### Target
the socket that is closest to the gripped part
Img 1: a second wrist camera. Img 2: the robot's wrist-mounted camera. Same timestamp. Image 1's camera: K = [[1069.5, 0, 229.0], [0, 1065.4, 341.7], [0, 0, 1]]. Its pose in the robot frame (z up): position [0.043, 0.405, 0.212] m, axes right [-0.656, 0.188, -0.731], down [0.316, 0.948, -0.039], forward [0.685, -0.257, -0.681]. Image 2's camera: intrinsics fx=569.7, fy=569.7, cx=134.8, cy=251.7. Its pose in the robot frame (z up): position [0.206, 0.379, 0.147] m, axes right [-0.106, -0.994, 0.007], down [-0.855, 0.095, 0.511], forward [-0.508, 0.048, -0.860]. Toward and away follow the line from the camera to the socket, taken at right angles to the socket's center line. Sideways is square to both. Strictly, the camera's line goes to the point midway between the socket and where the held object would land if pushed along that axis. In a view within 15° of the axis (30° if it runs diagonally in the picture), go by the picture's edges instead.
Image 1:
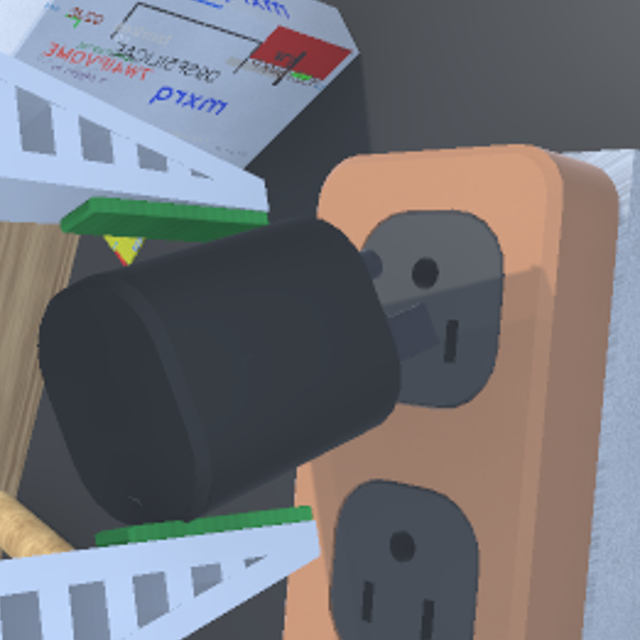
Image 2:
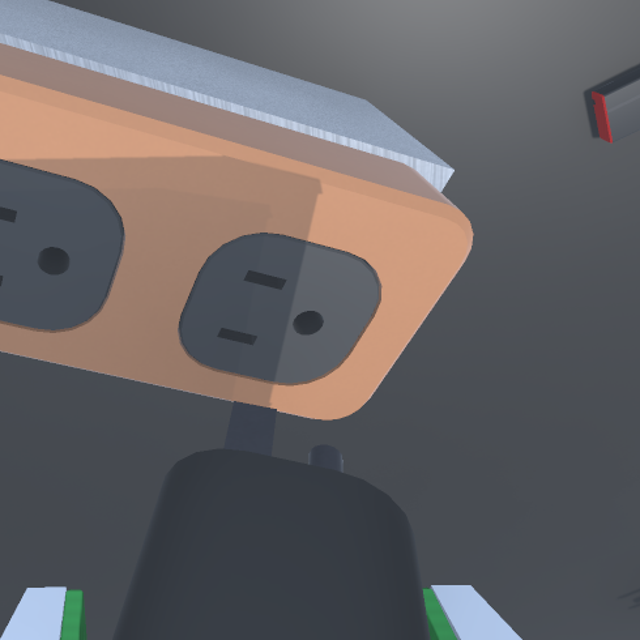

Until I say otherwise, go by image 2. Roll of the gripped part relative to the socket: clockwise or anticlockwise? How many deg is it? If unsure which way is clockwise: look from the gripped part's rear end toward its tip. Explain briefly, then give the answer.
Across its tip, its midline runs from (231, 435) to (341, 458)
Matched to the socket, that would run from (235, 423) to (336, 469)
So it's rolled about 17° anticlockwise
=> 17° anticlockwise

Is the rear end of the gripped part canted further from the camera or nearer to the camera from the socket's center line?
nearer

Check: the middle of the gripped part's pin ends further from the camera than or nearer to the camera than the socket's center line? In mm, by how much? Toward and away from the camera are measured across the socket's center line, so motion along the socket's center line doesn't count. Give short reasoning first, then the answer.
Image 2: tip at (285, 446), socket at (277, 315)
Image 1: tip at (385, 301), socket at (422, 308)
Let g be the gap along the axis, d the offset away from image 2's camera, and s the offset to the right in image 2
s ≈ -5.4 mm
In image 2 it looks 19.0 mm out along the axis: 0.64 g + 0.77 d + 0.03 s = 19.0
In image 1 it looks 5.4 mm out along the axis: 0.6 g - 0.62 d + 0.5 s = 5.4
Solving: g = 21.1 mm, d = 7.4 mm
=> 7.4 mm further

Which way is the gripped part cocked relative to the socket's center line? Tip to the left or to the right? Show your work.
Tip at (285, 446)
20 mm back along its center line: (274, 562)
If it were straight, that would be at (323, 577)
The difference has a component of 41.3 px to the left
At about 8.25 px/mm, that's 41.3 / 8.25 = 5.0 mm
Its rear end leans asin(5.0 / 20) = 14° that way, so its tip points to the right
=> right
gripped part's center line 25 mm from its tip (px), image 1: (268, 347)
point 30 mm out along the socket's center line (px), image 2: (328, 454)
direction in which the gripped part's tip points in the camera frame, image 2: [0.29, -0.42, 0.86]
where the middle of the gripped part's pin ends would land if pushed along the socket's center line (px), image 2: (258, 354)
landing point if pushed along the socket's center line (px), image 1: (468, 309)
